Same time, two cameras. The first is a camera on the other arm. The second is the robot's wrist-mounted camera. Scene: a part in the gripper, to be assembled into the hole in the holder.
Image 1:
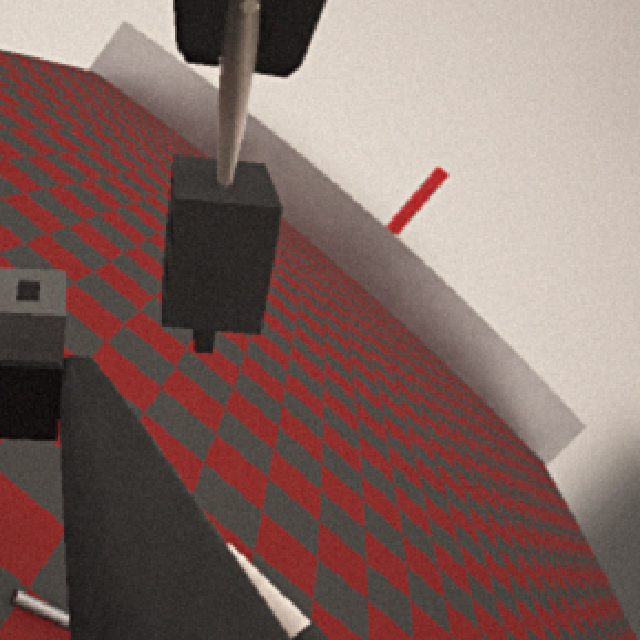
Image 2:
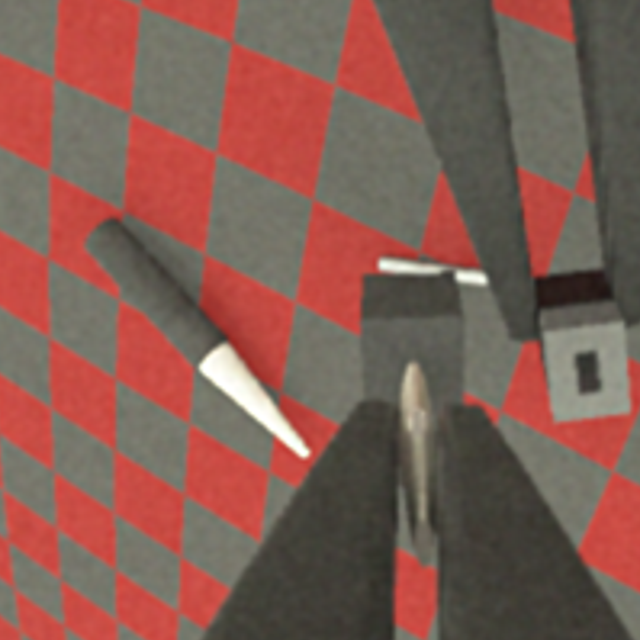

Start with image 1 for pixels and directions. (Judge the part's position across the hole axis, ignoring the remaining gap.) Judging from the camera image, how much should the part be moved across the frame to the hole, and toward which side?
26.0 mm toward the left
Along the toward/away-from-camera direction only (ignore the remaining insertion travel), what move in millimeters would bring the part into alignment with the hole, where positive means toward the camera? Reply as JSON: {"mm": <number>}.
{"mm": -10.8}
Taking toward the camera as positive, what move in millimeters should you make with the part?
-10.8 mm
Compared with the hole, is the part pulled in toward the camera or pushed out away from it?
Pulled in
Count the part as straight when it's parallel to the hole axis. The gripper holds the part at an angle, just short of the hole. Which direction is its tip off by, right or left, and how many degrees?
Right, 2 degrees
